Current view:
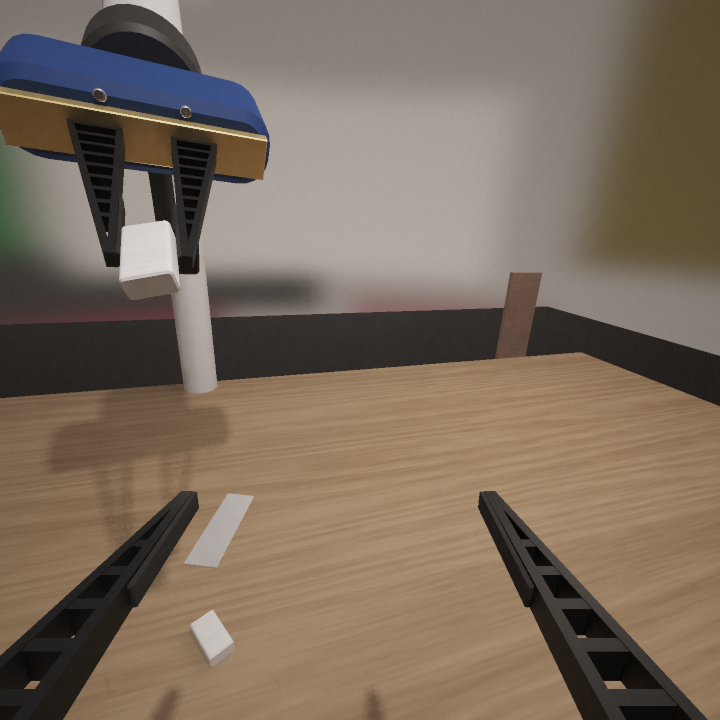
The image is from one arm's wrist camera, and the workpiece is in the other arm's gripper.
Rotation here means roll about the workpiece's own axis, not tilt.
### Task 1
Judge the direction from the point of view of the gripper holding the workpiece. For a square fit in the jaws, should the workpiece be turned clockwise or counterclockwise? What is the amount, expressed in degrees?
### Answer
15.6° counterclockwise

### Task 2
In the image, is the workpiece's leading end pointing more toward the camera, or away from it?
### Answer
Toward

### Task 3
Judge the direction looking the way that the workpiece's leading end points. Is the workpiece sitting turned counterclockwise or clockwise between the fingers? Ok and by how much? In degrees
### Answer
15.6° clockwise

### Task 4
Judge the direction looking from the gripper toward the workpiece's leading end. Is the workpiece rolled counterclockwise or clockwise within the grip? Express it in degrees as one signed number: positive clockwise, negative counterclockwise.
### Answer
15.6

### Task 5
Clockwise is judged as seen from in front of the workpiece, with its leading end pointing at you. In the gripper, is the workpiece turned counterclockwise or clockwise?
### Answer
Counterclockwise
